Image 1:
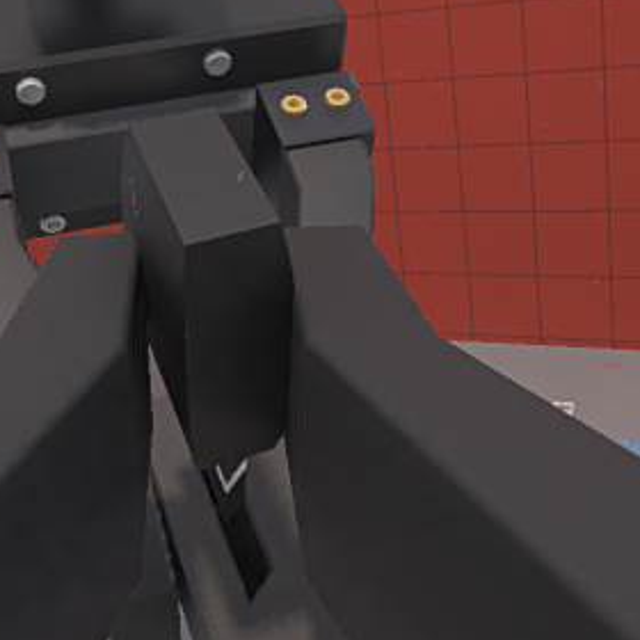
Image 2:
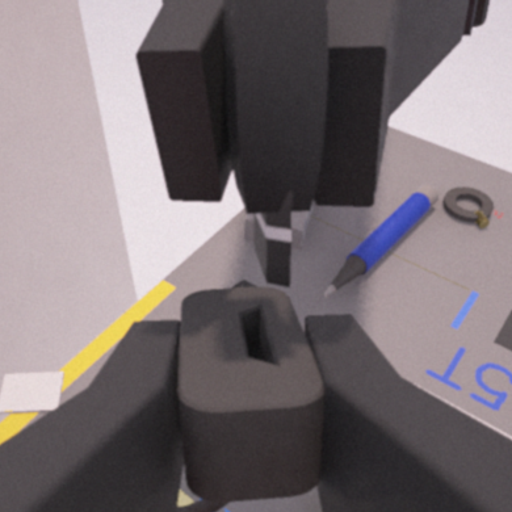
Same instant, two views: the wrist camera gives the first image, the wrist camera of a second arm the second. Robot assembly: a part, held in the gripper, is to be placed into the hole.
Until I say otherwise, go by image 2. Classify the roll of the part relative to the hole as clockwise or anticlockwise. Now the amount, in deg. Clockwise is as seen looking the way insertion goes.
1 degree anticlockwise
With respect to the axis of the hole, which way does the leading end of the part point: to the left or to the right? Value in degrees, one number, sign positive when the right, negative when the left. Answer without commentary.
0
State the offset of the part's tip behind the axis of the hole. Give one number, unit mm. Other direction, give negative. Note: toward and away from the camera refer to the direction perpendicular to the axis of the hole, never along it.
-2
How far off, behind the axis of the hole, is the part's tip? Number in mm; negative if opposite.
-2
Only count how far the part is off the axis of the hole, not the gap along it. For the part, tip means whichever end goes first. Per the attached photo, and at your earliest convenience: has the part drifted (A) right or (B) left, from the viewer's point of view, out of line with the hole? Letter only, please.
A
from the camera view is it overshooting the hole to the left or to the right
to the right
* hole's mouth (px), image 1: [235, 518]
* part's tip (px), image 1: [211, 451]
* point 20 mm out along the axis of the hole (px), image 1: [233, 423]
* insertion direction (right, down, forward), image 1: [0.03, 0.73, 0.68]
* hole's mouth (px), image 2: [255, 332]
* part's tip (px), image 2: [269, 265]
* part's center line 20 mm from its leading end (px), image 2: [269, 131]
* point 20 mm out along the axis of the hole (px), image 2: [253, 215]
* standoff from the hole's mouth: 13 mm
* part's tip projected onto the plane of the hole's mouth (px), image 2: [270, 337]
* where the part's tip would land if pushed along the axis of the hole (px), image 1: [213, 508]
